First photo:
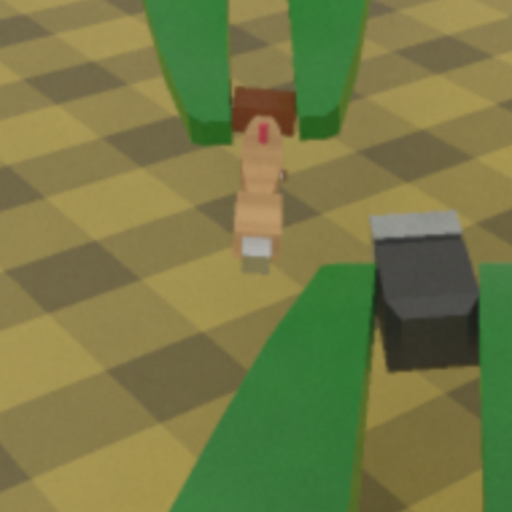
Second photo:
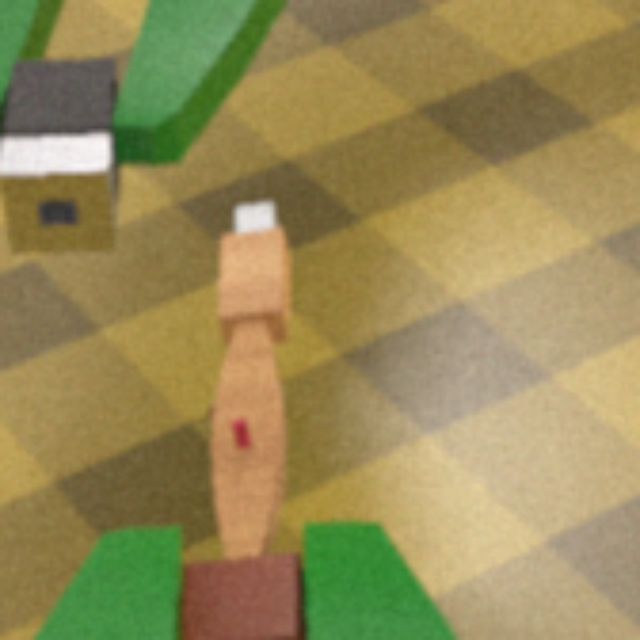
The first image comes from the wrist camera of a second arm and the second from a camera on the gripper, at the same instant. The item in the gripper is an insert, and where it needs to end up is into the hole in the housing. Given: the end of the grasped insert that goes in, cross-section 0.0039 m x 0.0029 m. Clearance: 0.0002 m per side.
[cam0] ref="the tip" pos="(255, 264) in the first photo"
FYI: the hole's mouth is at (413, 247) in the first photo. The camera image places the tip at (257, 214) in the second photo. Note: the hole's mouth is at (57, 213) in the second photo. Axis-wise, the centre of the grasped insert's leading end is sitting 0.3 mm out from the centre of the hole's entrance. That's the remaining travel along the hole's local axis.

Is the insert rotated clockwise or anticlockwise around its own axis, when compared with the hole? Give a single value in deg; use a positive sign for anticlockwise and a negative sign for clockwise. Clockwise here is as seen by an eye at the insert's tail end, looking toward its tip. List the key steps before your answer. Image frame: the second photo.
Across its tip, its midline runs from (239, 217) to (274, 212)
Matched to the hole, that would run from (239, 215) to (274, 214)
So it's rolled about 8° anticlockwise
Answer: 8
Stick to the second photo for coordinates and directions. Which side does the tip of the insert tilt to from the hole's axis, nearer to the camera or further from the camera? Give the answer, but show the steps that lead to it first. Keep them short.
If it were straight, the insert would be seen about 37° from end-on
It's seen about 38° from end-on
Its tail end leans 38 - 37 = 1° further from the camera, so its tip points nearer to the camera
Answer: nearer
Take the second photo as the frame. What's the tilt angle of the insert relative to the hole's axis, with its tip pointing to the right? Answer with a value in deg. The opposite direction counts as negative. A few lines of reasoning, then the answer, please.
Tip at (257, 214)
50 mm back along its center line: (245, 556)
If it were straight, that would be at (265, 545)
The difference has a component of 18.2 px to the left
At about 10.93 px/mm, that's 18.2 / 10.93 = 1.7 mm
Its tail end leans asin(1.7 / 50) = 2° that way, so its tip points to the right
Answer: 2
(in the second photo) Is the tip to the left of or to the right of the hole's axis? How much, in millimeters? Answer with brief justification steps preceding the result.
Tip at (257, 214), hole at (57, 213)
Gap along the axis ≈ 0.3 mm
Pushed straight in, it lands at (256, 213)
Its miss has a component of 198.9 px to the right
Scale that way ≈ 9.18 px/mm
Offset = 198.9 / 9.18 = 21.7 mm
Answer: right, 21.7 mm
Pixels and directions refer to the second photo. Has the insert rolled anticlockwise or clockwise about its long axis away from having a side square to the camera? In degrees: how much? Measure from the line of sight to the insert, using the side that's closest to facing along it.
Unclear from this view: somewhere between 3° anticlockwise and 34° anticlockwise. I'd look again from closer, or from another side.
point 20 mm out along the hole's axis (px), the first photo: (398, 184)
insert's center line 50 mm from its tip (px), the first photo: (263, 126)
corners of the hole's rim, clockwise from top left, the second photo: (36, 201), (76, 199), (79, 224), (40, 226)
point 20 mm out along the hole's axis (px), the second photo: (46, 331)
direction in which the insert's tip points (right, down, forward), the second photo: [0.02, -0.73, 0.68]
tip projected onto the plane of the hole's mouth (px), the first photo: (255, 265)
